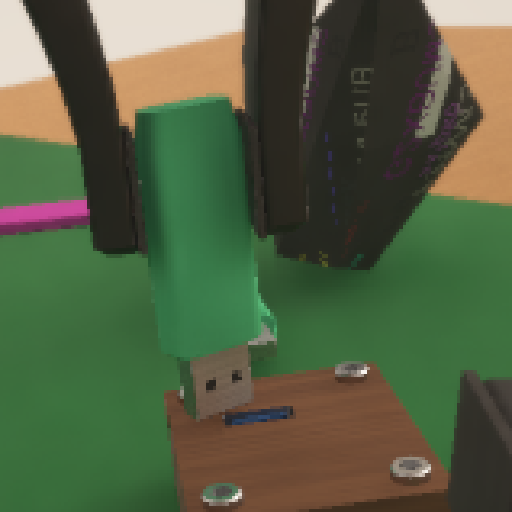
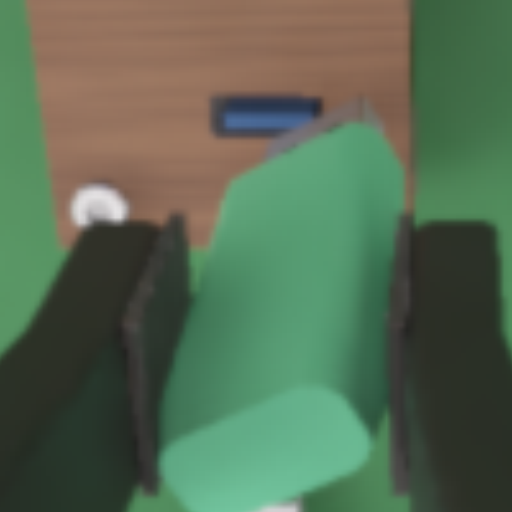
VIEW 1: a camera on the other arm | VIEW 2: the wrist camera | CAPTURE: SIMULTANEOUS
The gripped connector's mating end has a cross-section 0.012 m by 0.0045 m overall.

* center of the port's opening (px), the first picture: [258, 415]
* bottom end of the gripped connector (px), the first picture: [219, 407]
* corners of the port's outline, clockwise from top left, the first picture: [222, 414], [291, 405], [296, 416], [225, 426]
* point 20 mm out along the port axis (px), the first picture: [248, 309]
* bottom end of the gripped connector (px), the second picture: [325, 134]
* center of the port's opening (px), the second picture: [266, 116]
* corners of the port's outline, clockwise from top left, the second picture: [208, 95], [322, 95], [324, 137], [211, 137]
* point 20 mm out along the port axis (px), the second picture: [239, 196]
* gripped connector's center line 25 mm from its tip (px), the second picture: [302, 255]
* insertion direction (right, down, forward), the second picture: [0.00, -0.40, 0.92]
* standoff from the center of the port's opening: 2 mm
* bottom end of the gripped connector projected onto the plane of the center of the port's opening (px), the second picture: [327, 127]
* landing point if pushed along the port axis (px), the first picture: [220, 418]
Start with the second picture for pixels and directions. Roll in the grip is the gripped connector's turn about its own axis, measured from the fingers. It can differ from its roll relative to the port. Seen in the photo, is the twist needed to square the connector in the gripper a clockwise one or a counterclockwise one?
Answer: It's a clockwise twist.
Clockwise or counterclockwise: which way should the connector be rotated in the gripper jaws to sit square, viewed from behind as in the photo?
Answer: Clockwise
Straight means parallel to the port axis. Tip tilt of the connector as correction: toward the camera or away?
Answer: As correction, the tip should be tilted 3° away from the camera.
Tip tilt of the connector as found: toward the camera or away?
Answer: As found, the tip is tilted 3° toward the camera.
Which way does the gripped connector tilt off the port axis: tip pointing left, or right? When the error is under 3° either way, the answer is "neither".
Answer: neither
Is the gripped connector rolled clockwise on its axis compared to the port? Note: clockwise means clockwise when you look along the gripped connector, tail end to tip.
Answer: no
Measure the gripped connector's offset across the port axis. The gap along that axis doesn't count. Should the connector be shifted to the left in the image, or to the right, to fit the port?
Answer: It should be shifted to the left.
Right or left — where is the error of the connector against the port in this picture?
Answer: Right
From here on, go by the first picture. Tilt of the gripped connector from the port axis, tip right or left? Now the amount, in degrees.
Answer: right, 1°
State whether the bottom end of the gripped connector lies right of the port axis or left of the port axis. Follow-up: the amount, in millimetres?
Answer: left, 7 mm
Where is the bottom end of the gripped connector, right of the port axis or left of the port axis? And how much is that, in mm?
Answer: left, 7 mm
